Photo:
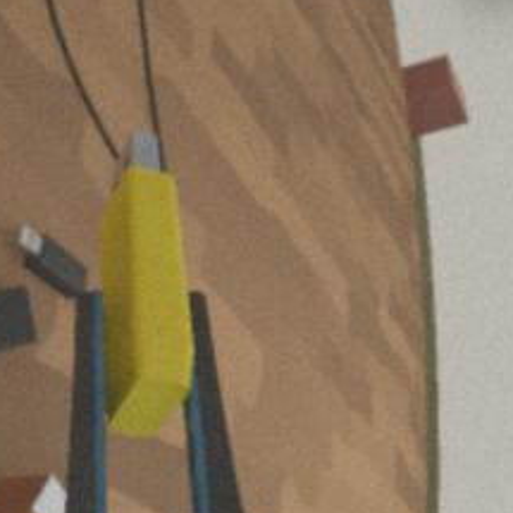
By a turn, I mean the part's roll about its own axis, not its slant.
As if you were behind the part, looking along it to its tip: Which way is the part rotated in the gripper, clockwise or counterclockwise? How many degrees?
Clockwise, 18°
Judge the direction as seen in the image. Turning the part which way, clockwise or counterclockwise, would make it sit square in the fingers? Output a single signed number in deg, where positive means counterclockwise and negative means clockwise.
18
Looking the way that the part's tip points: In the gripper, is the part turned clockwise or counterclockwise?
Clockwise
